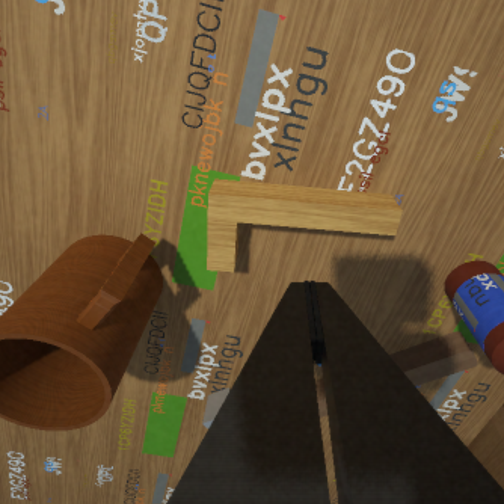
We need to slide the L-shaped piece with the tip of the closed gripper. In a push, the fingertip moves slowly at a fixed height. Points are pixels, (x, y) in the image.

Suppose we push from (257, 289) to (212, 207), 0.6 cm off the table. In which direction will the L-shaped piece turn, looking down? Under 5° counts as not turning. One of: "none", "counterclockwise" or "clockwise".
clockwise
